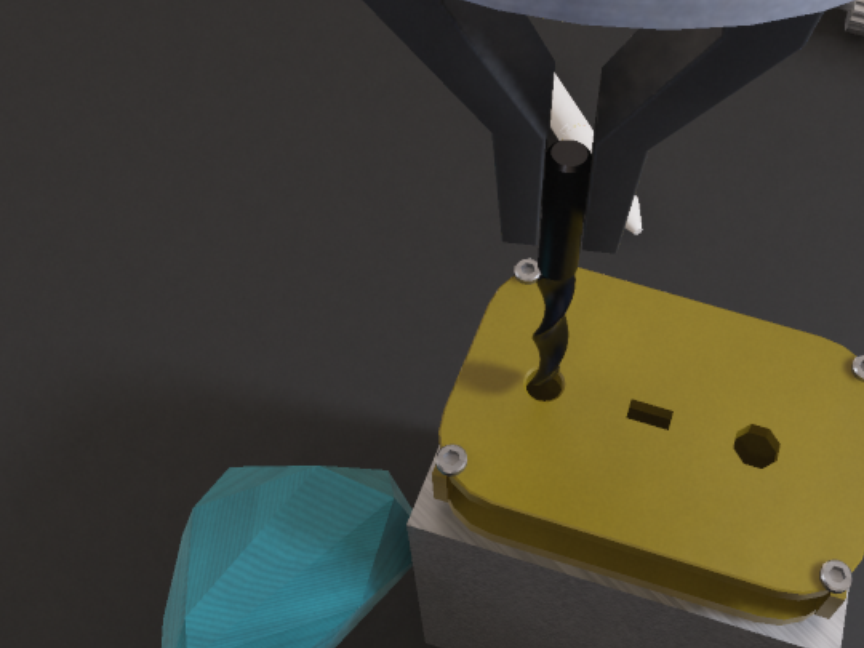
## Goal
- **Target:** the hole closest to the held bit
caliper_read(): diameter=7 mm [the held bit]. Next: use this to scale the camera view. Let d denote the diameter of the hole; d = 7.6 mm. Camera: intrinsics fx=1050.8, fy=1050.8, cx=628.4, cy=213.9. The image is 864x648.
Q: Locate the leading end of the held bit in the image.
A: [546, 374]

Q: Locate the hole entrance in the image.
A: [544, 383]

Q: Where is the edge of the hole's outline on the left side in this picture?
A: [525, 381]

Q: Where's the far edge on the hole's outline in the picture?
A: [545, 367]

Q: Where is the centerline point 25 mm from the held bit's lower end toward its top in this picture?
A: [553, 301]

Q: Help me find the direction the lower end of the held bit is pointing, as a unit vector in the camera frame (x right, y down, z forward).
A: [-0.12, 0.64, 0.76]

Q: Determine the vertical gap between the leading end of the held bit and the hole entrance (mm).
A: 5.7

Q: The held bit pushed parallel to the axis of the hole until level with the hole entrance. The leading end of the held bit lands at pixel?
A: [544, 387]

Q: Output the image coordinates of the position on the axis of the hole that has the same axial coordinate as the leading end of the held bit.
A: [545, 369]

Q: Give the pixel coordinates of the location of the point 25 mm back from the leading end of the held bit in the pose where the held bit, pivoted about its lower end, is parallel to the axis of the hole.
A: [552, 307]

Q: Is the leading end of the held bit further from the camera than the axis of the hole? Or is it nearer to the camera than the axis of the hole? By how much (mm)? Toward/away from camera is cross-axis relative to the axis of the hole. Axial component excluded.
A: 1.0 mm nearer

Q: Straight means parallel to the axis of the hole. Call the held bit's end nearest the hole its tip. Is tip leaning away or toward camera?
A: toward

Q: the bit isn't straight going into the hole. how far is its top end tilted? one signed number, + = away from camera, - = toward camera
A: +3°
